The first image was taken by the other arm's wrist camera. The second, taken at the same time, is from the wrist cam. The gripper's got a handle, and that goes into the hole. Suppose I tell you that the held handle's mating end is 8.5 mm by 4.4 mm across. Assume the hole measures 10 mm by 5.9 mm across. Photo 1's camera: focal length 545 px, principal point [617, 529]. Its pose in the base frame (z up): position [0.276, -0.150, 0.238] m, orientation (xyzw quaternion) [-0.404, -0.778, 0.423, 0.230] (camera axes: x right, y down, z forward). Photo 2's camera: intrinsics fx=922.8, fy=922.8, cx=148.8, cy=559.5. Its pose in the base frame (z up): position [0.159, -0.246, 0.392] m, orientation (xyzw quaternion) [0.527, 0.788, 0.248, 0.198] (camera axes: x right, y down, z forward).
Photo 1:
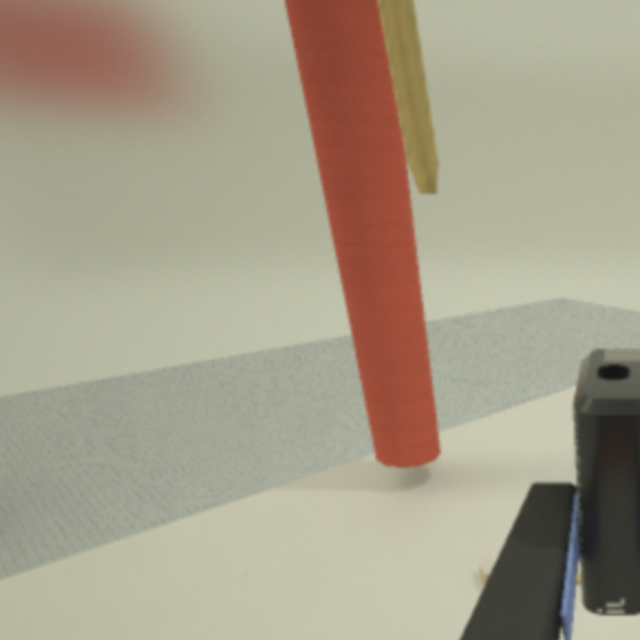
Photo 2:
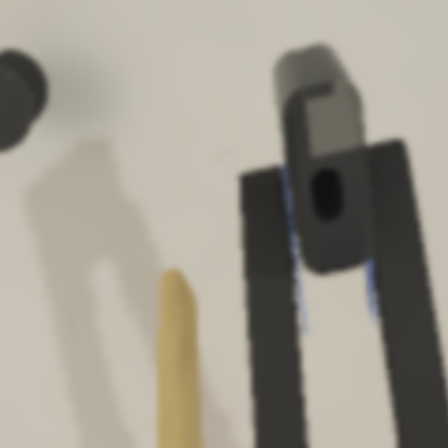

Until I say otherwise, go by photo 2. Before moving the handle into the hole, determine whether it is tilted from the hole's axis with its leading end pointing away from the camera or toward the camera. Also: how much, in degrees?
toward, 6 degrees

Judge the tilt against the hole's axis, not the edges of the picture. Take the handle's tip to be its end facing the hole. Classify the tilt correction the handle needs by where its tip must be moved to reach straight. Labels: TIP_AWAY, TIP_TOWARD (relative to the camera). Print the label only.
TIP_AWAY

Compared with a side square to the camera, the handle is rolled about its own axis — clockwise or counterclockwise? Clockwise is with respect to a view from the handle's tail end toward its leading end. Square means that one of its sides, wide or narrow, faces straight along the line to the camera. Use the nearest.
counterclockwise

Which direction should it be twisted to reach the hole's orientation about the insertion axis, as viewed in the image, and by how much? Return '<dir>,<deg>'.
clockwise,18

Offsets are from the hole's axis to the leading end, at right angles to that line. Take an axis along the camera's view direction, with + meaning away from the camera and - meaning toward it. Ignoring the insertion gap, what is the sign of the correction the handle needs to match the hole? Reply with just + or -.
-

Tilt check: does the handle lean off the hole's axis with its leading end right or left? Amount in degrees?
left, 2 degrees

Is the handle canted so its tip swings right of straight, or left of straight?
Left
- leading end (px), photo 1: [427, 192]
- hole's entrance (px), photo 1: [613, 372]
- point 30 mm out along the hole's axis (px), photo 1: [612, 171]
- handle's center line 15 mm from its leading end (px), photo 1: [405, 61]
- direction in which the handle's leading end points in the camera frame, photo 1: [-0.02, 0.78, 0.63]
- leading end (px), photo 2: [177, 280]
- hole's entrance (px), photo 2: [327, 194]
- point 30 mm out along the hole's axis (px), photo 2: [343, 247]
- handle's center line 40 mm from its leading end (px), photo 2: [179, 413]
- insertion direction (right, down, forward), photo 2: [0.07, -0.60, 0.80]
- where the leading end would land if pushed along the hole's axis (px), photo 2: [183, 230]
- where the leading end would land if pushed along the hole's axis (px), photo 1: [456, 373]
